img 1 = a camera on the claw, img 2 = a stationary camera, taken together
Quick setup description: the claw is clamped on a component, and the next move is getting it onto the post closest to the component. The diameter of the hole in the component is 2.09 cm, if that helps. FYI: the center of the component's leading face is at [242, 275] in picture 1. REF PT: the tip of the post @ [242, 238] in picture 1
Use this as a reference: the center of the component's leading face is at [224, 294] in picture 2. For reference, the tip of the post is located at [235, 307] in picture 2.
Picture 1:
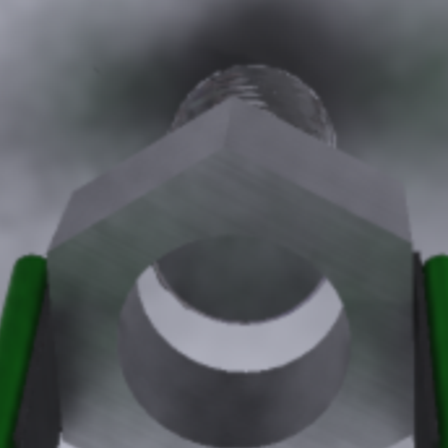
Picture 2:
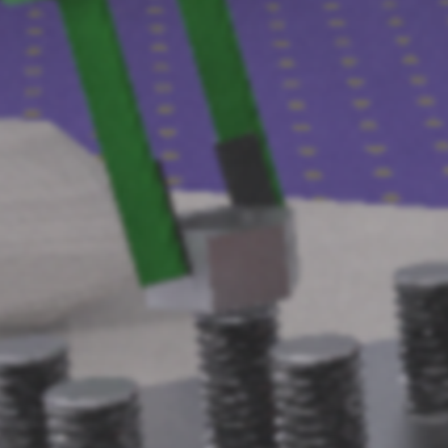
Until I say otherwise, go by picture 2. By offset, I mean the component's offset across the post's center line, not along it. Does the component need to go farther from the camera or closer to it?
Closer to the camera, by 1.9 mm.
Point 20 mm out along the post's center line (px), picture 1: [234, 315]
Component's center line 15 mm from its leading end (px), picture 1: [234, 336]
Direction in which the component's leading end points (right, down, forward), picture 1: [0.01, -0.35, 0.94]
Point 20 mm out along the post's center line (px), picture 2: [228, 219]
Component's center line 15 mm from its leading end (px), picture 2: [219, 229]
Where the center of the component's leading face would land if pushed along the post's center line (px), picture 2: [225, 306]
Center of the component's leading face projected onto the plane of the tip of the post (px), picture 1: [243, 266]
